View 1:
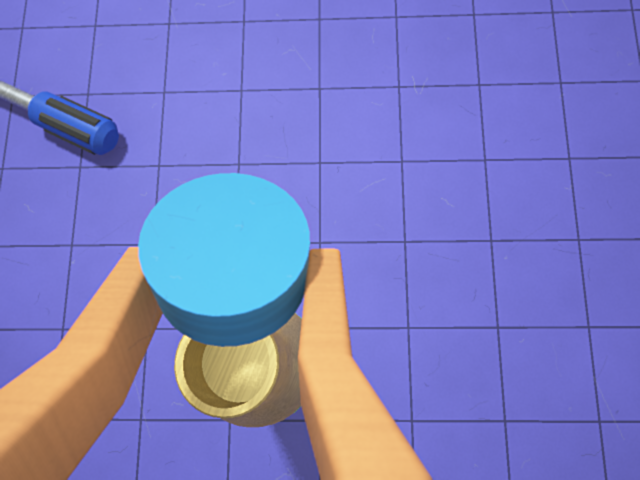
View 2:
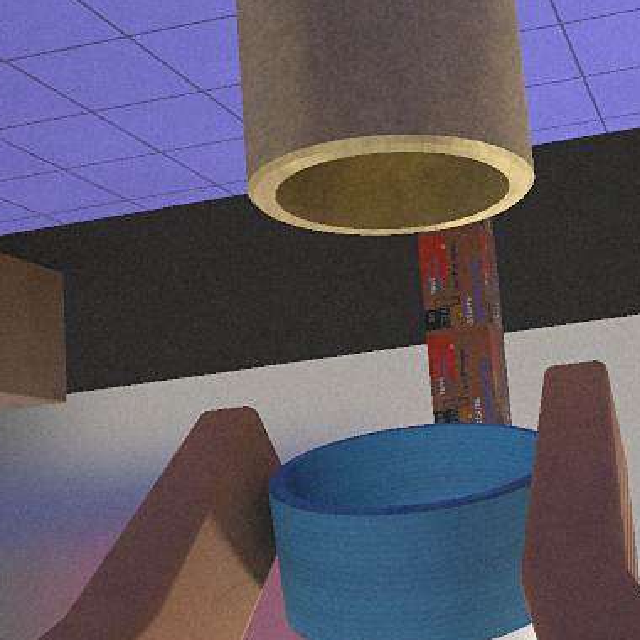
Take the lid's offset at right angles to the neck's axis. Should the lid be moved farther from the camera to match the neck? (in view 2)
No

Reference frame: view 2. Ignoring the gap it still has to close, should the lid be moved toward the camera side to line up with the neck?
Yes

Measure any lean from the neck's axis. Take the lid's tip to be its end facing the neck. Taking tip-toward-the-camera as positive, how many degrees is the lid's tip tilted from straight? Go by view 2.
21 degrees

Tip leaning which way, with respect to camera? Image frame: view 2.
Toward the camera.

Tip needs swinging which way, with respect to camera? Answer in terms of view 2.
Away from the camera.
